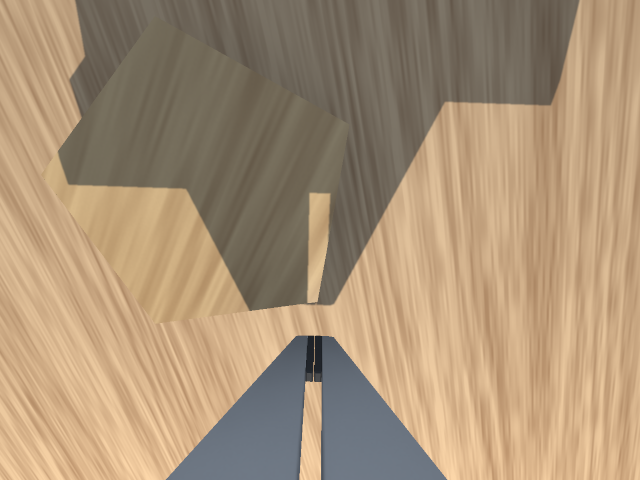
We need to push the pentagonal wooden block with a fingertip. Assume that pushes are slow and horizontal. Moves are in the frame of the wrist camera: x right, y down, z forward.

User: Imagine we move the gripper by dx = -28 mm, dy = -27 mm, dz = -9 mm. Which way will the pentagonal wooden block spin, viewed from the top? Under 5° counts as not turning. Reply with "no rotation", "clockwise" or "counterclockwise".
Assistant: clockwise
